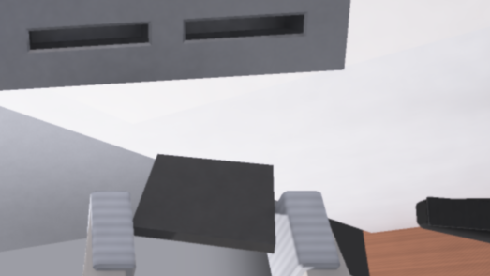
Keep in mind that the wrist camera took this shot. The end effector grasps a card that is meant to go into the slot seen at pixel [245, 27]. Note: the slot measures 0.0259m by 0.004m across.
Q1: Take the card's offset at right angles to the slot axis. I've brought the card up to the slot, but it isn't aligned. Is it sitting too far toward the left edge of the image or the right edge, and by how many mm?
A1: The left edge, 7.8 mm
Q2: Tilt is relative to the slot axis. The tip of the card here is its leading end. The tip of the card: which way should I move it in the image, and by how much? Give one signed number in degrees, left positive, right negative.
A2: 16.6°
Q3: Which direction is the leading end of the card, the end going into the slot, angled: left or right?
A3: right
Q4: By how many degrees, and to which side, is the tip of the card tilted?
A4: 16.6° to the right
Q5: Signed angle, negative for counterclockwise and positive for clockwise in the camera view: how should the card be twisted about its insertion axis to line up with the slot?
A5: -3.7°
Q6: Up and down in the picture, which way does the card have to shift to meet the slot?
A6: Up
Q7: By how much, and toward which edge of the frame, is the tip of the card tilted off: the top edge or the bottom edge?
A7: 6.8° toward the top edge
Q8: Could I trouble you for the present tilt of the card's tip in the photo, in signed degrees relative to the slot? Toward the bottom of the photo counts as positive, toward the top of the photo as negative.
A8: -6.8°
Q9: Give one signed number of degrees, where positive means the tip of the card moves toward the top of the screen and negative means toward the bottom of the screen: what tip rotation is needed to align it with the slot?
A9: -6.8
